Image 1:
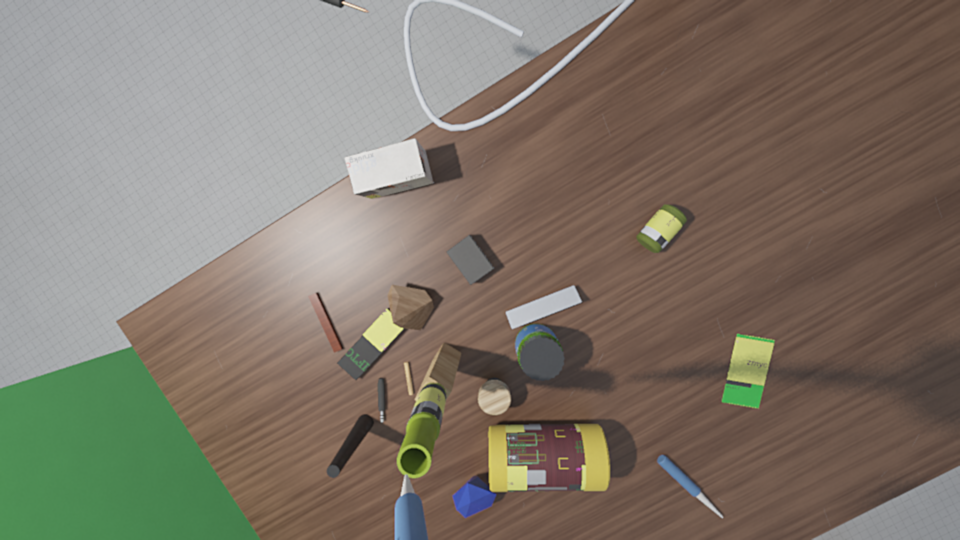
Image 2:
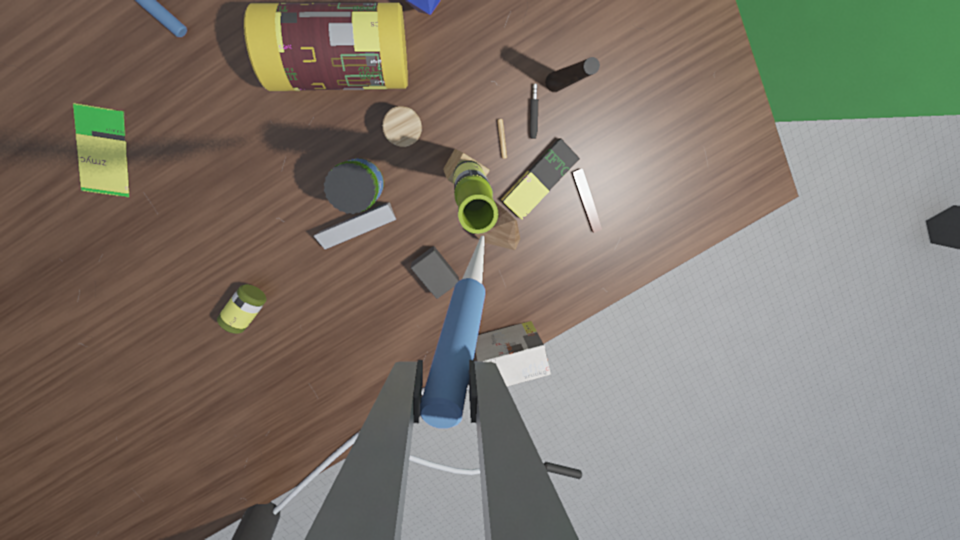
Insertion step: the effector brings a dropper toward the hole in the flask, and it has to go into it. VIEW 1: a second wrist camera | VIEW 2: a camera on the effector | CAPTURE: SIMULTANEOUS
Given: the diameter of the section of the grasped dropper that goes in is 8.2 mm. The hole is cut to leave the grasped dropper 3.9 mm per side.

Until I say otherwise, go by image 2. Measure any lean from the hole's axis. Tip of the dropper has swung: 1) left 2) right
2
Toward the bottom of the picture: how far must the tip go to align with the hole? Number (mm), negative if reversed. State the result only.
-4.2
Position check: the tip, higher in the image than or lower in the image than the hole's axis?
lower
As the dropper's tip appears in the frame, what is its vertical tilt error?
Tip tilted up
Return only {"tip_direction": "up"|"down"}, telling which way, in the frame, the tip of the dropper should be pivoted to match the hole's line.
{"tip_direction": "down"}
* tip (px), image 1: x=406, y=476
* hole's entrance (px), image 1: x=413, y=461
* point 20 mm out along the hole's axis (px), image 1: x=408, y=478
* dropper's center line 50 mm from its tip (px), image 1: x=409, y=513
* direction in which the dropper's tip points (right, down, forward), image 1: [-0.18, 0.15, 0.97]
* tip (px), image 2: x=482, y=237
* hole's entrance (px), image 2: x=478, y=214
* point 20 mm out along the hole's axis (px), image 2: x=480, y=225
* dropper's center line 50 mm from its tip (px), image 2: x=466, y=303
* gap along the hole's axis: 25.5 mm
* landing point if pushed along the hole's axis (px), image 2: x=478, y=222
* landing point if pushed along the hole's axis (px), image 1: x=413, y=454
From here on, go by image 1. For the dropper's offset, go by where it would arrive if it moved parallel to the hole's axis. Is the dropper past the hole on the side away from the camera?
No
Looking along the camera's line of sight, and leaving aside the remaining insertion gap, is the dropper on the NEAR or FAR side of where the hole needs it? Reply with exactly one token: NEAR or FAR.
NEAR
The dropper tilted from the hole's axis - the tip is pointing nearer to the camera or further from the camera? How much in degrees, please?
further, 13°
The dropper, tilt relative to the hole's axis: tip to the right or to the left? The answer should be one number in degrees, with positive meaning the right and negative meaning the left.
-7
